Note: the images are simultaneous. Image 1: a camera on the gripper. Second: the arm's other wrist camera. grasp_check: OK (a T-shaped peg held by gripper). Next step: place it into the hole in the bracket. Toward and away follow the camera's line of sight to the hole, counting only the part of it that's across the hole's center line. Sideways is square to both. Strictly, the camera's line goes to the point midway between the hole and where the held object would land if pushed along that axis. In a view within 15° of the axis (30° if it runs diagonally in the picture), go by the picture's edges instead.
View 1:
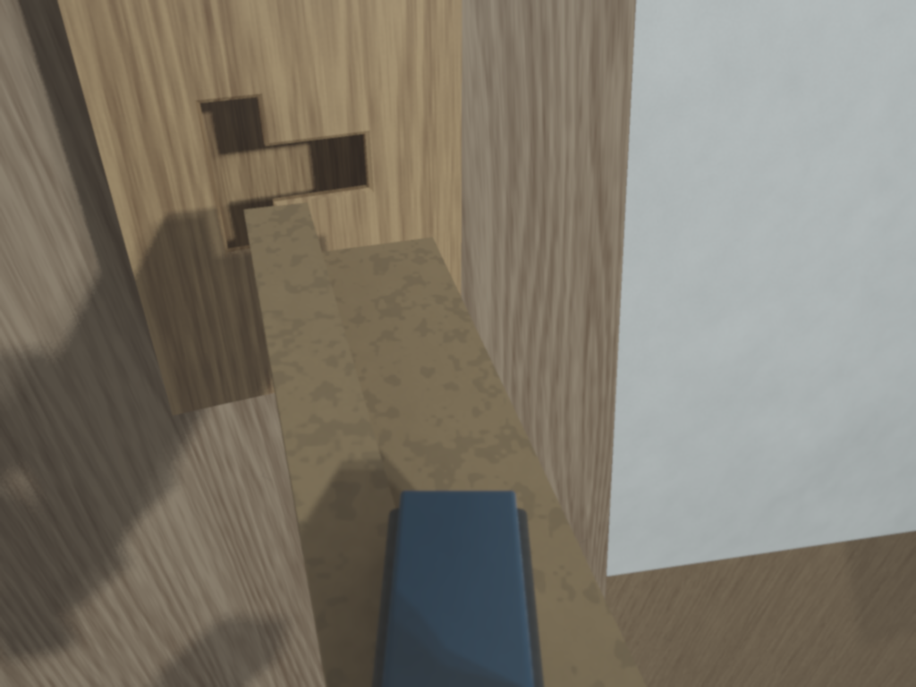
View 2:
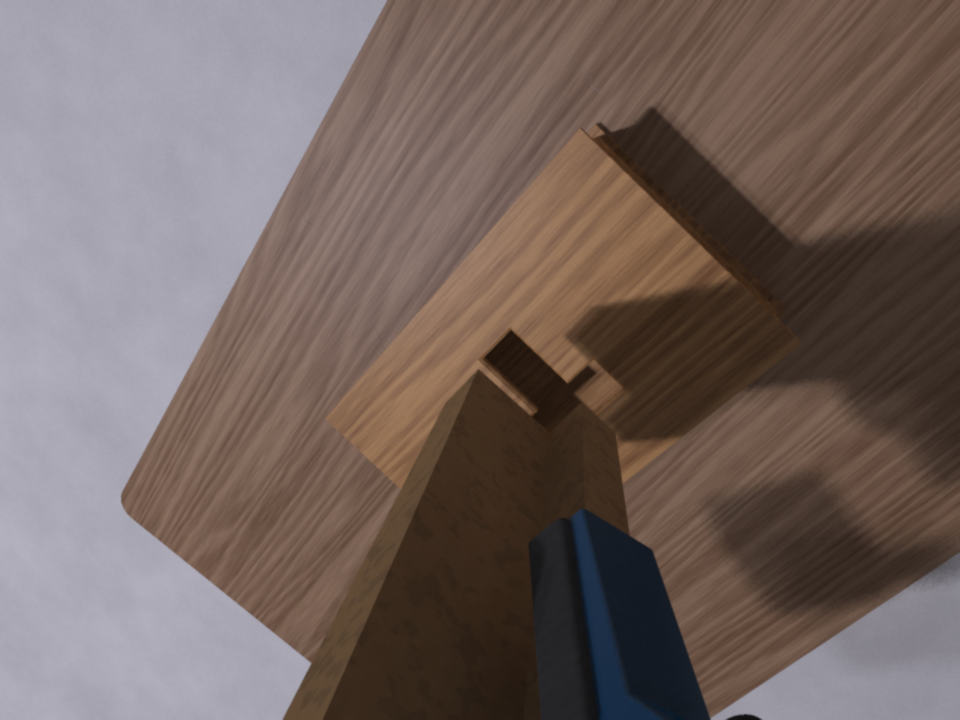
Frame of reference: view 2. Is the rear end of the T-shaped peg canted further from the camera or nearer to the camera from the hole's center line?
Nearer
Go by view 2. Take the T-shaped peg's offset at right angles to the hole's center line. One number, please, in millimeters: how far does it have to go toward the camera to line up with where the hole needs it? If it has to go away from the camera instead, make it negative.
-6.2 mm
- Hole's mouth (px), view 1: [294, 172]
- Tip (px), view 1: [346, 274]
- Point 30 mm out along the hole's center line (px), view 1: [319, 219]
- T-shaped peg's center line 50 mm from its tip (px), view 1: [401, 449]
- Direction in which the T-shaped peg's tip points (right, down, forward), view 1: [-0.29, -0.66, 0.69]
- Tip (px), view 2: [513, 432]
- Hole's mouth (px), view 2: [538, 386]
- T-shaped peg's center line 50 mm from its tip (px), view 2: [493, 528]
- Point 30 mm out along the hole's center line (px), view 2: [518, 424]
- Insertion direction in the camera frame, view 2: [0.28, -0.34, 0.90]
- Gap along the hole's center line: 46.7 mm
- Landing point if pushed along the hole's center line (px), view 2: [547, 371]
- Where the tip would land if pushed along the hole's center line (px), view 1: [303, 193]
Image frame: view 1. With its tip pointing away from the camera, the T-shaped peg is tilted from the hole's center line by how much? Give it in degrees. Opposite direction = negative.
-7
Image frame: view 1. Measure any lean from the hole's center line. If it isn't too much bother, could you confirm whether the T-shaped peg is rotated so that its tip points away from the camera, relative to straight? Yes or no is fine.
No
